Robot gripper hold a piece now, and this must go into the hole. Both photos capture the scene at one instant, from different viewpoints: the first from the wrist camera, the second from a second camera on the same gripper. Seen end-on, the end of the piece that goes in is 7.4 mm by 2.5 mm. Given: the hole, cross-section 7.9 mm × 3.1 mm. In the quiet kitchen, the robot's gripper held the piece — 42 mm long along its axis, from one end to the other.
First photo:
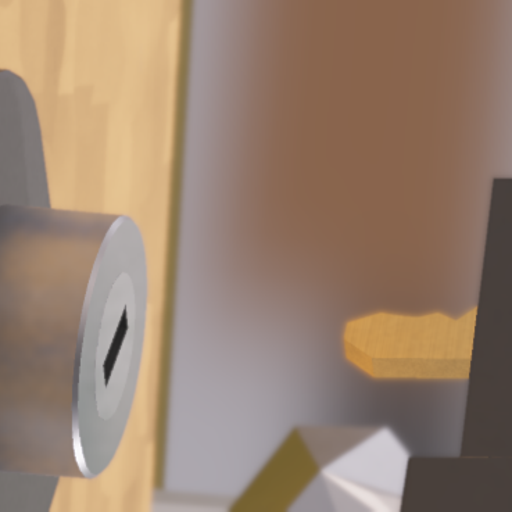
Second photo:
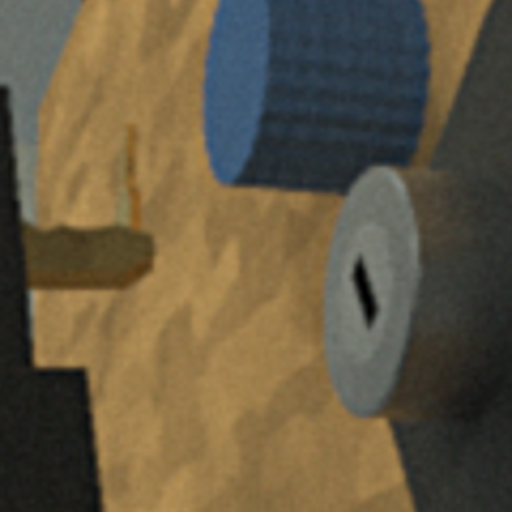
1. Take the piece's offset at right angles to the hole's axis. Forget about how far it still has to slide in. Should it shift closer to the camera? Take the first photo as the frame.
Yes
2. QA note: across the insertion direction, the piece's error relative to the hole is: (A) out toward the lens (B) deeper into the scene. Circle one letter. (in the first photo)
B
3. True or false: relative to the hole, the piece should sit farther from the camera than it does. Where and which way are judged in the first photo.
False
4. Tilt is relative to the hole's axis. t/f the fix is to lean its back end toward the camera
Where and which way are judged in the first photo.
false
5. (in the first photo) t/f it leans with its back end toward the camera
true
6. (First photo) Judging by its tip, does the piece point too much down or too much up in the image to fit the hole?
down
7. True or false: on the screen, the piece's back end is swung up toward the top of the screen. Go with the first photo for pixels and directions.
True
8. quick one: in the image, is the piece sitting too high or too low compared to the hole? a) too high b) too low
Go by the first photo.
a
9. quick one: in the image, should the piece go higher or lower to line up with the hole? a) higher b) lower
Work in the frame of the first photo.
b
